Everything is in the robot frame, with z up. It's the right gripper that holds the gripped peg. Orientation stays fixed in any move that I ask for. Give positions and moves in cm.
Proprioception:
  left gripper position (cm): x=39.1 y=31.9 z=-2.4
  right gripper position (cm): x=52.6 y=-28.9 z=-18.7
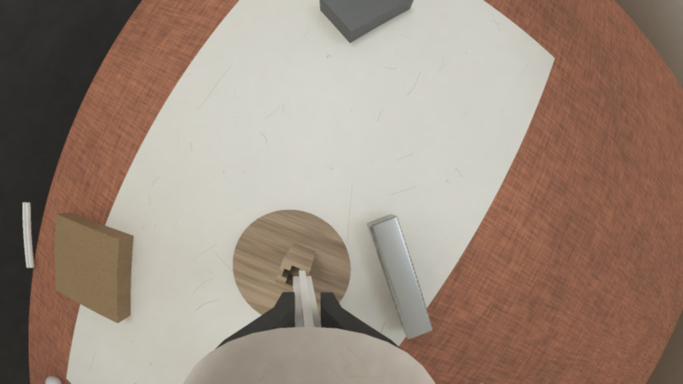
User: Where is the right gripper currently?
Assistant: x=52.6 y=-28.9 z=-18.7
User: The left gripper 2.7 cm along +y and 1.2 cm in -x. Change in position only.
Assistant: x=-1.2 y=2.7 z=0.0
